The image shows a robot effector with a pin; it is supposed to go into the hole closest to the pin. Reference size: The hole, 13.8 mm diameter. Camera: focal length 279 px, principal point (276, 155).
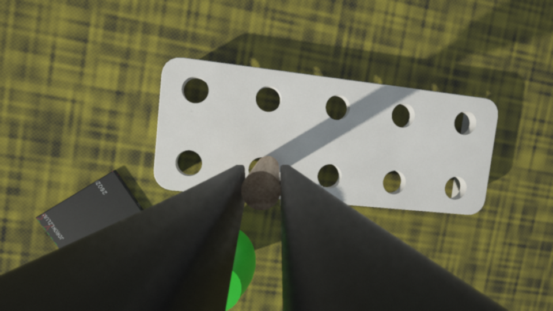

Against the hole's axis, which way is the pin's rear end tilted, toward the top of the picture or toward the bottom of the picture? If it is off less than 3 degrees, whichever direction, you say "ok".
ok
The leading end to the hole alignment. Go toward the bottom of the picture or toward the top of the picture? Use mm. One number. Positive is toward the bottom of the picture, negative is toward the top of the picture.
2
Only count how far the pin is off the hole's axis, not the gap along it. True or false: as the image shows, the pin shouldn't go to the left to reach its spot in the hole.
False
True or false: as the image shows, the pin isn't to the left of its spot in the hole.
True
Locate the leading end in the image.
(267, 167)
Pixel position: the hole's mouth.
(261, 169)
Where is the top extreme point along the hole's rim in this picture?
(261, 157)
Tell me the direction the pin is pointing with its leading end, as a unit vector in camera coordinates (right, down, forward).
[0.00, -0.07, 1.00]
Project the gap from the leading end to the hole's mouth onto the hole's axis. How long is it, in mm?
Unclear when looking along the axis: probably 0 to 8 mm. A side view would settle it.
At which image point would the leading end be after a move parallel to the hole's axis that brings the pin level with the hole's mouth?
(267, 166)
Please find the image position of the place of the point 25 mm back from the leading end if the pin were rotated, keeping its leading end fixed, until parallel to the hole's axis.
(271, 173)
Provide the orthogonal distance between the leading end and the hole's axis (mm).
4 mm
